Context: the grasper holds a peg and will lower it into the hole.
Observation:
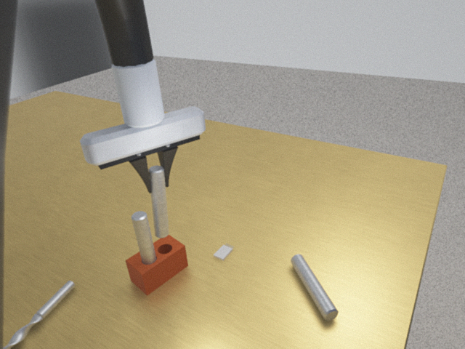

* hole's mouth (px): [164, 248]
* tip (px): [162, 234]
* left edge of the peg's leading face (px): [156, 235]
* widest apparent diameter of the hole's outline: 15 px
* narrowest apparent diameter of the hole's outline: 10 px
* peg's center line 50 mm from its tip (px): [159, 201]
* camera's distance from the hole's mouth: 48.0 cm
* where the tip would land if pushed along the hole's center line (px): [164, 248]
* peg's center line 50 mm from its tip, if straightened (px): [155, 202]
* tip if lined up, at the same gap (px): [162, 235]

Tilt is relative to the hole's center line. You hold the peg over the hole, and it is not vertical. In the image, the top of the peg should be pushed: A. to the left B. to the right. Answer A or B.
A

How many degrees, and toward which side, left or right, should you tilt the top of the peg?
5 degrees, left

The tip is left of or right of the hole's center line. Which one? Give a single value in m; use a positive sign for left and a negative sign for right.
0.0001

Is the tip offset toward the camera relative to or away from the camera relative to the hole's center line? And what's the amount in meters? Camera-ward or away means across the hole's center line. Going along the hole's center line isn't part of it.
away, 0.0011 m
